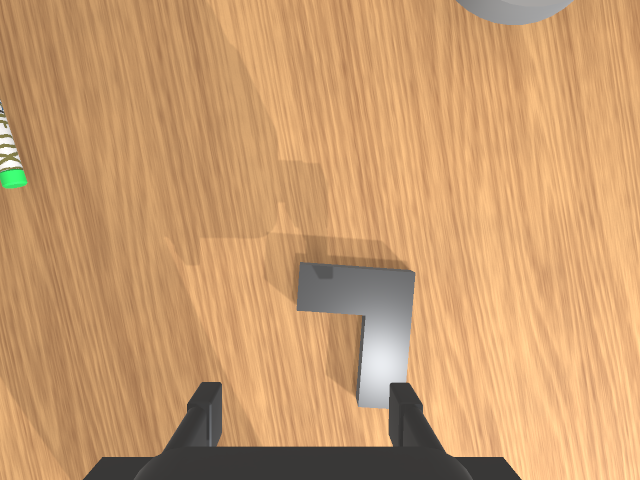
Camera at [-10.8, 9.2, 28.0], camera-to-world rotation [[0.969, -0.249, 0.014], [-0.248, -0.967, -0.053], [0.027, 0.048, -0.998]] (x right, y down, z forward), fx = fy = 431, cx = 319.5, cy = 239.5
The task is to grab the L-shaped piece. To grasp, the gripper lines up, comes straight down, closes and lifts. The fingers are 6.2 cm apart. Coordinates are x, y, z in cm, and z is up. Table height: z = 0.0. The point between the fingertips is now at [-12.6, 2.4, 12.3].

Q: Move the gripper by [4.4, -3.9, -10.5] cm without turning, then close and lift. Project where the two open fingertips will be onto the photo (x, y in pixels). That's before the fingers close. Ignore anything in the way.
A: [341, 376] and [440, 376]

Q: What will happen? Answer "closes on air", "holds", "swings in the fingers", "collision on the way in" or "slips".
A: closes on air

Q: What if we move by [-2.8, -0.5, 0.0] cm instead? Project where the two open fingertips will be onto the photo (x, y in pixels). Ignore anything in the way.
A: [150, 439] and [318, 439]

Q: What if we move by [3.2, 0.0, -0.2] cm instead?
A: [307, 384] and [470, 384]
